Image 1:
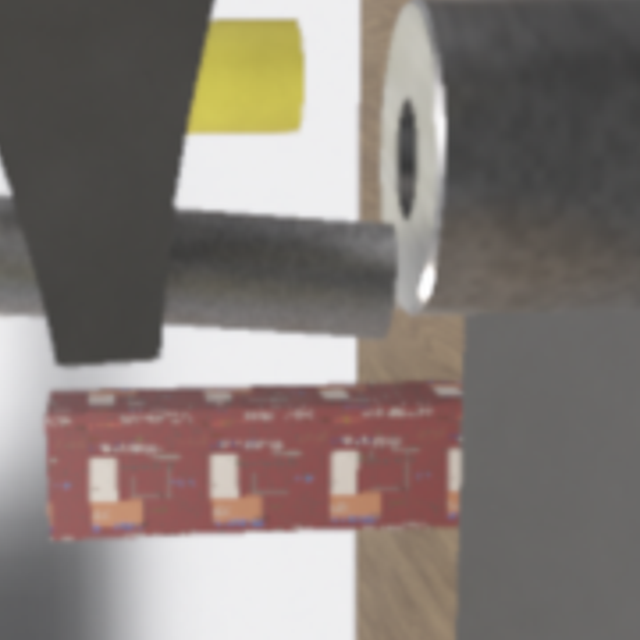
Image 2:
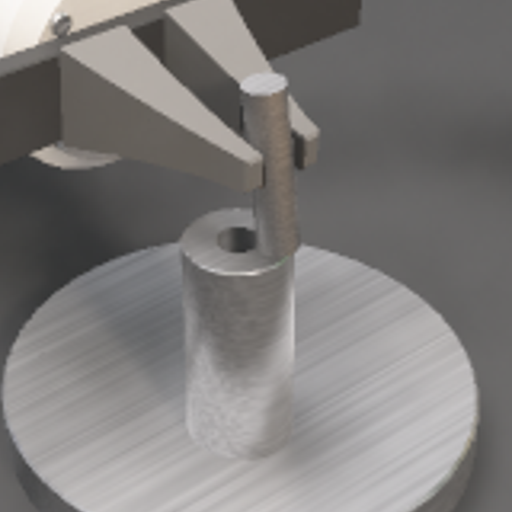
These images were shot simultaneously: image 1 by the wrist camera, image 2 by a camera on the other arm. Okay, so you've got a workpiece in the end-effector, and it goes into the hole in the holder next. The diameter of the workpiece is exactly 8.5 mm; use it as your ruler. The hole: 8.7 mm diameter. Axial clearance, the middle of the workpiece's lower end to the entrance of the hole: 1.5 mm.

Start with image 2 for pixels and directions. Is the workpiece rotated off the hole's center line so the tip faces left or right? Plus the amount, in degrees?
right, 4 degrees
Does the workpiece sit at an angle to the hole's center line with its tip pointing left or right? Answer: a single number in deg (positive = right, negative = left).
4
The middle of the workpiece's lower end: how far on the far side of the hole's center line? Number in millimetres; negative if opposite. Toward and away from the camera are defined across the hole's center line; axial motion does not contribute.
-3.5
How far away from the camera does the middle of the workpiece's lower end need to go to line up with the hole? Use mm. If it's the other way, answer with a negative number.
3.5
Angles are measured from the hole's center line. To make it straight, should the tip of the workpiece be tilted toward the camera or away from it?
The tip should be tilted 2° away from the camera.
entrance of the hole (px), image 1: (406, 159)
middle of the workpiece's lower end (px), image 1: (386, 281)
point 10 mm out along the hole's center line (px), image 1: (268, 160)
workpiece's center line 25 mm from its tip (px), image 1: (41, 258)
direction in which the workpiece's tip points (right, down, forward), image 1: [0.99, 0.05, 0.11]
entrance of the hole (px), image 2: (237, 239)
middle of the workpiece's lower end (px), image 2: (278, 244)
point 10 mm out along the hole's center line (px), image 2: (236, 198)
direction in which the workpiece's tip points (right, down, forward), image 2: [0.17, 0.87, 0.46]
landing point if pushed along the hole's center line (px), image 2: (278, 250)
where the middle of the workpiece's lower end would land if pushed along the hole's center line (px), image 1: (407, 281)
